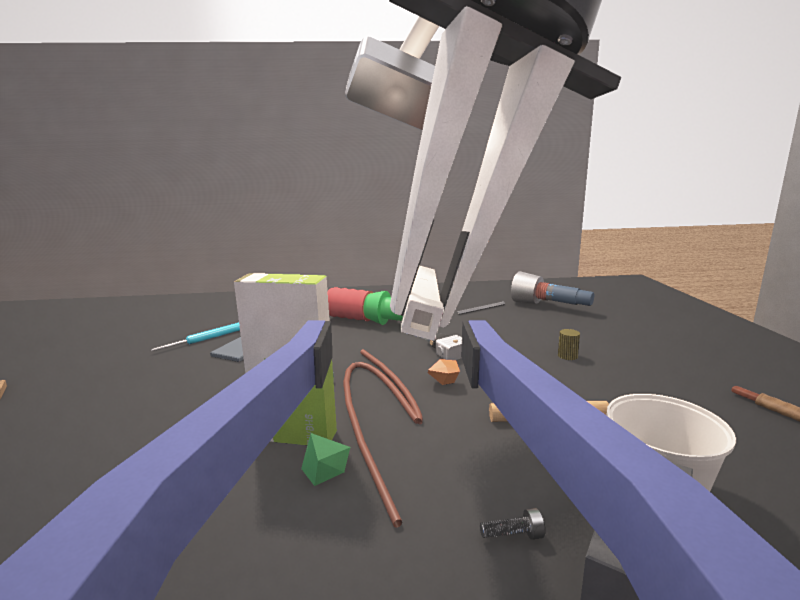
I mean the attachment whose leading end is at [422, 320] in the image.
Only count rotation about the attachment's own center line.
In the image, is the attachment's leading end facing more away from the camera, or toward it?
toward
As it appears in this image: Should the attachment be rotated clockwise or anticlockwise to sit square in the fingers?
clockwise
